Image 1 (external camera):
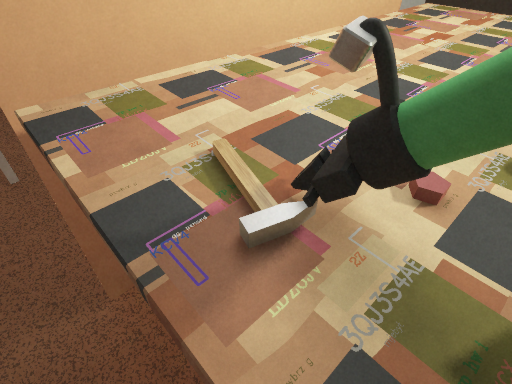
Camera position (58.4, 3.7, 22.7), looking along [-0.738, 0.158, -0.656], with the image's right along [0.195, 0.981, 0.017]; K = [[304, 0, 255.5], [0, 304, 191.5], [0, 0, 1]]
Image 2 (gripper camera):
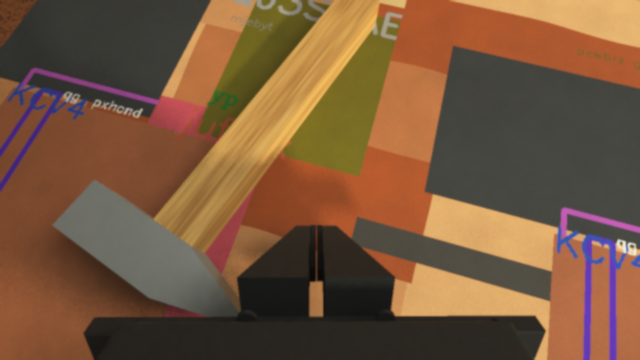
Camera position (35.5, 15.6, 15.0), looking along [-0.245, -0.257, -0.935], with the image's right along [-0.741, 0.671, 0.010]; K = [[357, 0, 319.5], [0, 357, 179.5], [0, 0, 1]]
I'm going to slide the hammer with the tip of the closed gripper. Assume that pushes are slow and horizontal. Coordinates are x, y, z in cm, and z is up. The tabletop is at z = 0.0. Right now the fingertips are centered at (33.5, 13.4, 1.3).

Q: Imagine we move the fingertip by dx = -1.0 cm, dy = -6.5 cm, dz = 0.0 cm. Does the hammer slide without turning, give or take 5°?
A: No

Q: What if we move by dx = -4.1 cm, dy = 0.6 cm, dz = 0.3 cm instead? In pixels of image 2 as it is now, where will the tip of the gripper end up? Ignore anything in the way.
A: (401, 174)

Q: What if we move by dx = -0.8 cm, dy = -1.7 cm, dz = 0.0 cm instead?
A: (302, 188)

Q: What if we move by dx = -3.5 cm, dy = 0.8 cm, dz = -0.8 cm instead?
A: (390, 194)

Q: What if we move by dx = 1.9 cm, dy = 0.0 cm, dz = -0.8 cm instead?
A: (281, 266)
